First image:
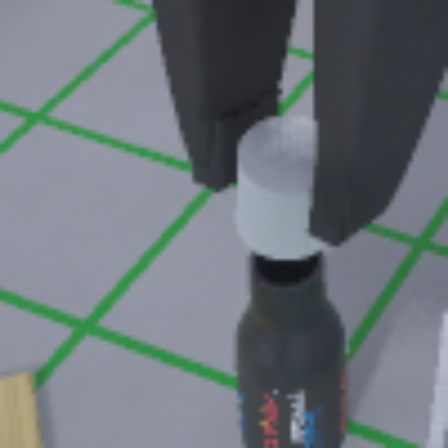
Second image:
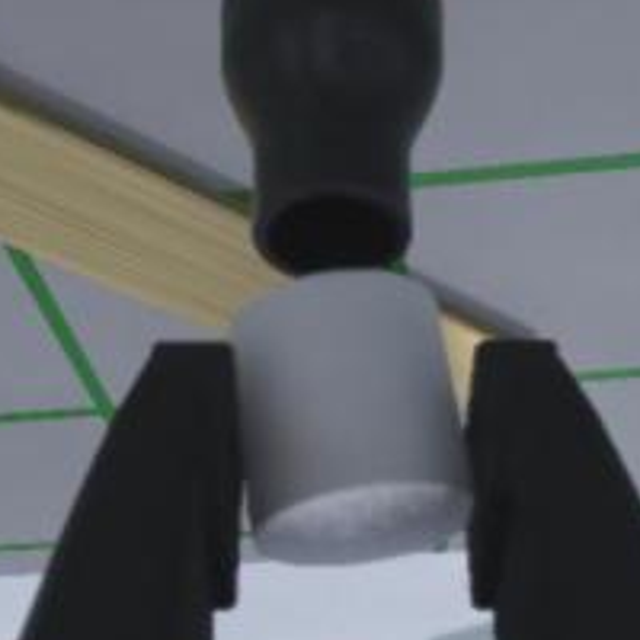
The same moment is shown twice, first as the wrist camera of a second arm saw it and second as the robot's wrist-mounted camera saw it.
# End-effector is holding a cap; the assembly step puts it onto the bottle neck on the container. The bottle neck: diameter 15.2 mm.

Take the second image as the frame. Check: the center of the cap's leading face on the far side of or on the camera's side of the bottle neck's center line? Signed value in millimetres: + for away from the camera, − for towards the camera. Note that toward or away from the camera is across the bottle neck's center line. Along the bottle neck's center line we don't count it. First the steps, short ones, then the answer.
The second image: leading end at (330, 324), bottle neck at (332, 238)
The first image: leading end at (286, 220), bottle neck at (286, 261)
Let g be the gap along the axis, d the offset away from the second image's camera, and s the offset to the right in the second image
s ≈ -0.1 mm
In the second image it looks 7.6 mm out along the axis: 0.8 g + 0.6 d = 7.6
In the first image it looks 7.8 mm out along the axis: 0.72 g - 0.54 d - 0.44 s = 7.8
Solving: g = 10.1 mm, d = -0.8 mm
Answer: -0.8
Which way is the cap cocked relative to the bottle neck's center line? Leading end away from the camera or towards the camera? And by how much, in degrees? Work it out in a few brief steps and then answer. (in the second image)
If it were straight, the cap would be seen about 56° from end-on
It's seen about 62° from end-on
Its tail end leans 62 - 56 = 6° away from the camera, so its leading end points towards the camera
Answer: towards, 6°
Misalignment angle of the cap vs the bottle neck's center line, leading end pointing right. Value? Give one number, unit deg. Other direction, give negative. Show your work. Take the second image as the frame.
Leading end at (330, 324)
10 mm back along its center line: (348, 425)
If it were straight, that would be at (330, 421)
The difference has a component of 17.3 px right
At about 11.52 px/mm, that's 17.3 / 11.52 = 1.5 mm
Its tail end leans asin(1.5 / 10) = 9° that way, so its leading end points left
Answer: -9
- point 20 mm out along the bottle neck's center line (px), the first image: (283, 184)
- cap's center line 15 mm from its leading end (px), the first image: (289, 170)
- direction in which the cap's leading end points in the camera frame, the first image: [-0.13, 0.73, 0.67]
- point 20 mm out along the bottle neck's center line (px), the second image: (332, 424)
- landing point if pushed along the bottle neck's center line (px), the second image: (330, 234)
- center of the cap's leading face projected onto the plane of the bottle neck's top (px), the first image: (288, 258)
